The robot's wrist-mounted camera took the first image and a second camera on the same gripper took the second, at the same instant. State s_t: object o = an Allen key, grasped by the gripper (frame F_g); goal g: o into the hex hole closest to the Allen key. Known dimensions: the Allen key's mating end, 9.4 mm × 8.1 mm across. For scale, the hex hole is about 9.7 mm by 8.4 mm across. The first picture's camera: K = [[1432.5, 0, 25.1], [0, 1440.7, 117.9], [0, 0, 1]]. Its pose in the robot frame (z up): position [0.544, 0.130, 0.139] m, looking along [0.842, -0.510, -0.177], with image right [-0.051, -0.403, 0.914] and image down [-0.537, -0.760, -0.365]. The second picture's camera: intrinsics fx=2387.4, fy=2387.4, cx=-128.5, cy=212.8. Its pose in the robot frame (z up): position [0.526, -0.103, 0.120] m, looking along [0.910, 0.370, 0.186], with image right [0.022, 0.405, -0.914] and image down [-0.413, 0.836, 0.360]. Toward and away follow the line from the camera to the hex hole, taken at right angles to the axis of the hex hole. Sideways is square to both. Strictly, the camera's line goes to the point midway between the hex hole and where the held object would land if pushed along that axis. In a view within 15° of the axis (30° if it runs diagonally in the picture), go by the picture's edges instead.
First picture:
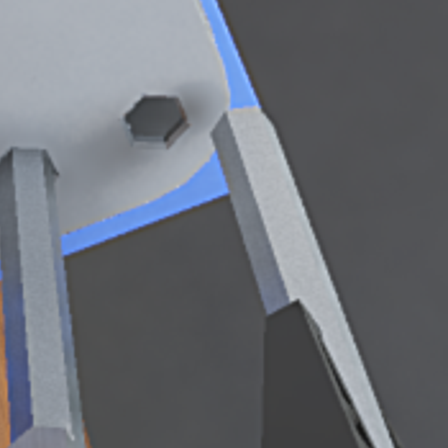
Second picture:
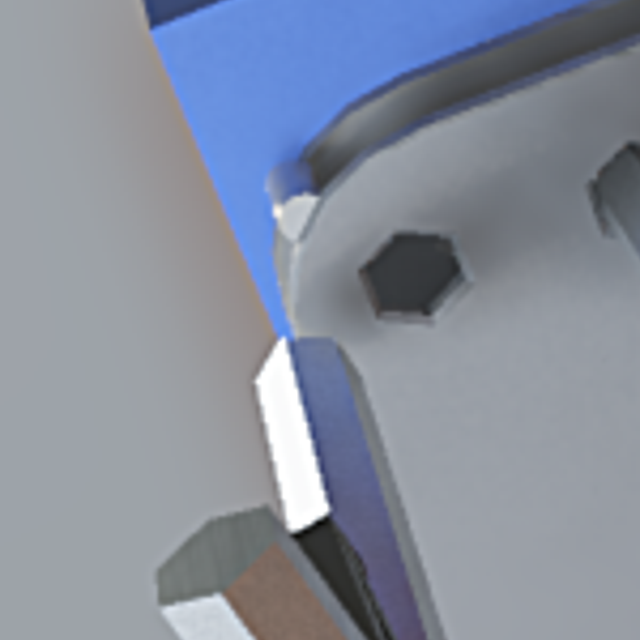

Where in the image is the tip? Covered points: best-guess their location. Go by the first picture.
(240, 127)
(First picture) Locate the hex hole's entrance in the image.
(154, 122)
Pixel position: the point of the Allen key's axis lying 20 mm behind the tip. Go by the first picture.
(271, 215)
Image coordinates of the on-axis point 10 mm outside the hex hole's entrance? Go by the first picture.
(163, 158)
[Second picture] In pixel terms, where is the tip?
(309, 375)
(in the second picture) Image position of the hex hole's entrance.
(417, 277)
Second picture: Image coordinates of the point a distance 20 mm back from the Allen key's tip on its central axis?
(335, 472)
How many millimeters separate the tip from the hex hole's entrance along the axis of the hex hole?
10.1 mm
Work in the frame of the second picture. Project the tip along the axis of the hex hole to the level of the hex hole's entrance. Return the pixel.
(293, 325)
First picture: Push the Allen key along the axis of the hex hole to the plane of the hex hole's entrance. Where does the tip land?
(229, 91)
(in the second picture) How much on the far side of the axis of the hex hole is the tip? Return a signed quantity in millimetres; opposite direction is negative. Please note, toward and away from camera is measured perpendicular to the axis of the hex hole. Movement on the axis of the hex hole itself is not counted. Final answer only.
0.6
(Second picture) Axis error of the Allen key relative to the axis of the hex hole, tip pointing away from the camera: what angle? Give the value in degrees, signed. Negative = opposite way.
5
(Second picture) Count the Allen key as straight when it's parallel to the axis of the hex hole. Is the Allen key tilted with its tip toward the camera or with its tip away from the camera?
It's tilted 5° with its tip away from the camera.
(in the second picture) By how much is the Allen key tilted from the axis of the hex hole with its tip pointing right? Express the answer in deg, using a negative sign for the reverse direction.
0
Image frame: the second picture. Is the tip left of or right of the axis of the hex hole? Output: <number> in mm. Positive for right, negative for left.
-12.5
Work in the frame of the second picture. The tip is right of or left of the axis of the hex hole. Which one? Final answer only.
Left
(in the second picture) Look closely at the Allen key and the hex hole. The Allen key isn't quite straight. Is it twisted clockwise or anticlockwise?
anticlockwise
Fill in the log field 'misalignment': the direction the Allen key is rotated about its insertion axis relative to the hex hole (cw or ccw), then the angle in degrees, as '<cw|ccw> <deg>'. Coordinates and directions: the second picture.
ccw 12
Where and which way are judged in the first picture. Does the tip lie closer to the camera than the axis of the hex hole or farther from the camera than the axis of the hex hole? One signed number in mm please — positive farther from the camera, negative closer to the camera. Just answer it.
-1.8
